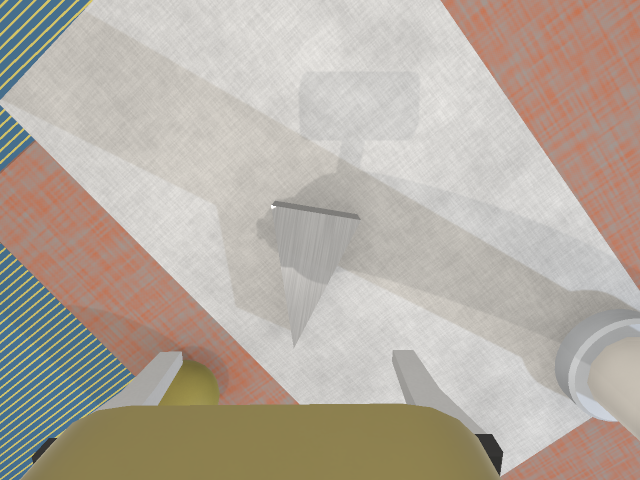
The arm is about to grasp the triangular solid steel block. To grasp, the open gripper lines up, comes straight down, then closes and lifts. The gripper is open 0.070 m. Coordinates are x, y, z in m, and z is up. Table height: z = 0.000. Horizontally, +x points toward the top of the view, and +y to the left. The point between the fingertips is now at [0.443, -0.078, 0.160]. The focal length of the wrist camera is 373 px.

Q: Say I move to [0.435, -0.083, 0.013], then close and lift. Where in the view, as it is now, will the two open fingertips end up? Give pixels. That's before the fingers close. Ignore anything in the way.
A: [260, 257] and [357, 256]

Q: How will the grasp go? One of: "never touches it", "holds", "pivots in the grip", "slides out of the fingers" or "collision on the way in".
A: holds

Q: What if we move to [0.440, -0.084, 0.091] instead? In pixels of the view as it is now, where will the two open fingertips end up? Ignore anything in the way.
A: [240, 290] and [375, 289]

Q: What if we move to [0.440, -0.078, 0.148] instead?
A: [193, 348] and [384, 347]

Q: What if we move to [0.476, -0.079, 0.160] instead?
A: [176, 263] and [400, 262]

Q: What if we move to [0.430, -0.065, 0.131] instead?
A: [177, 348] and [345, 347]

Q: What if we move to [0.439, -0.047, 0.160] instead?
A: [90, 368] and [299, 367]

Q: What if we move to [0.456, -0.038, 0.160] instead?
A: [55, 323] and [271, 321]

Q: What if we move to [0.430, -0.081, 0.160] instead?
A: [194, 391] and [399, 389]

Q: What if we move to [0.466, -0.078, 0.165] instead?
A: [169, 298] and [399, 296]
